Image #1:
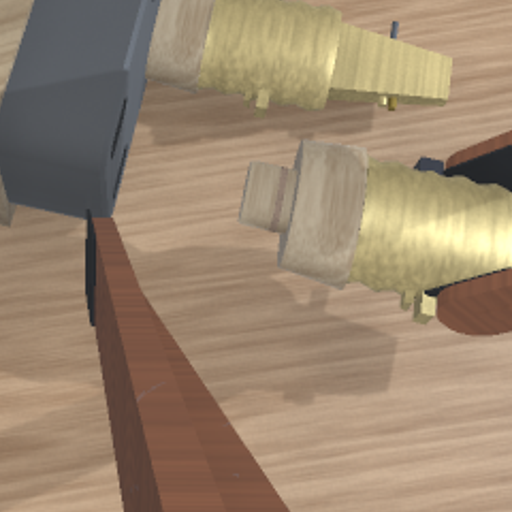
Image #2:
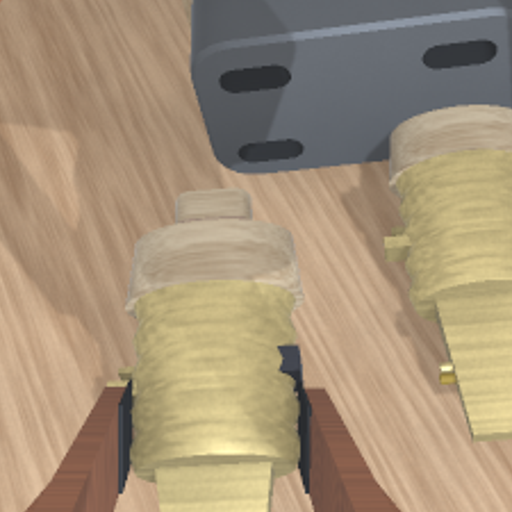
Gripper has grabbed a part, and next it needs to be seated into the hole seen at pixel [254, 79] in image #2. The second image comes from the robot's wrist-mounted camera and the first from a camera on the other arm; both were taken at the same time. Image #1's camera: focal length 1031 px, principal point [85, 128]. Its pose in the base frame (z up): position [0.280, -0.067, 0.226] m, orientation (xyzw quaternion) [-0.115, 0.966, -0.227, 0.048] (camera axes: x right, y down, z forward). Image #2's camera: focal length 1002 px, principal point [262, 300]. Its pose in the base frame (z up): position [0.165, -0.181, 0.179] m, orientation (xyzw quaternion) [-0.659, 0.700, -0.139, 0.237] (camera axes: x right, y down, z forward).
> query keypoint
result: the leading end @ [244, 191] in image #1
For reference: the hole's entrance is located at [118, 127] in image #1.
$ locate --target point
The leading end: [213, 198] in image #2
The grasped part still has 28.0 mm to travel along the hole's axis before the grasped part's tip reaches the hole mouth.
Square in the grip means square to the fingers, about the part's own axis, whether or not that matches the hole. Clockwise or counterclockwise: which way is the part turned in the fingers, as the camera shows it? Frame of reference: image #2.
counterclockwise
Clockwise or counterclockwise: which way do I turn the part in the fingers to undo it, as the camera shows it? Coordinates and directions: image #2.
clockwise
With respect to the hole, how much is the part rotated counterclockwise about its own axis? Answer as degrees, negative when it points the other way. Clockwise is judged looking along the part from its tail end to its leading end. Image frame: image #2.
-3
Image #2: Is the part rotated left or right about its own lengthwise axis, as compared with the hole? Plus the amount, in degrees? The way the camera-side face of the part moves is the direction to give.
right, 3°
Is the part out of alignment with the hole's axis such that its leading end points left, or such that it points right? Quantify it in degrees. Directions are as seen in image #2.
left, 1°
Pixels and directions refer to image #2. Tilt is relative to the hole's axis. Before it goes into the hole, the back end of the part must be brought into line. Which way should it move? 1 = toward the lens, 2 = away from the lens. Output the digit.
1
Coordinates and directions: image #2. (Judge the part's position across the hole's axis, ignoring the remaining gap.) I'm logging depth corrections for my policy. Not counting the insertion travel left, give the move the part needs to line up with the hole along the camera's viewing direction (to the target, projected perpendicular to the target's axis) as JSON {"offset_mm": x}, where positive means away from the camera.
{"offset_mm": -1.5}
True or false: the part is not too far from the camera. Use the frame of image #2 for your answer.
False
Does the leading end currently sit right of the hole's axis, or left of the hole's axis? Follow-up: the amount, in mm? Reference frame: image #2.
left, 8.0 mm
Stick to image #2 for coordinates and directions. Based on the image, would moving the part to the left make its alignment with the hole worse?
Yes
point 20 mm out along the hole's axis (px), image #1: [213, 147]
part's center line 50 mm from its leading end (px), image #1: [493, 250]
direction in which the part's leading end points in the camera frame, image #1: [-0.97, -0.23, 0.09]
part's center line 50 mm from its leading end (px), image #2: [215, 459]
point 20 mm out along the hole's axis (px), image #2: [256, 158]
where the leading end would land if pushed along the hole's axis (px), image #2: [214, 84]
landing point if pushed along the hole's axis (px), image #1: [109, 162]
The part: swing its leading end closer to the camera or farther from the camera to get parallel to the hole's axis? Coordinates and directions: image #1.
farther
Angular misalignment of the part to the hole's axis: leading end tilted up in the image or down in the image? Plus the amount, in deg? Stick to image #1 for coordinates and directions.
up, 2°
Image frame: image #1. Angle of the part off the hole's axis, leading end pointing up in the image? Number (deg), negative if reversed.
2
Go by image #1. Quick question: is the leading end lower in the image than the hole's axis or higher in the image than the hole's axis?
lower
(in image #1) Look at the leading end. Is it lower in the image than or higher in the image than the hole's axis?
lower
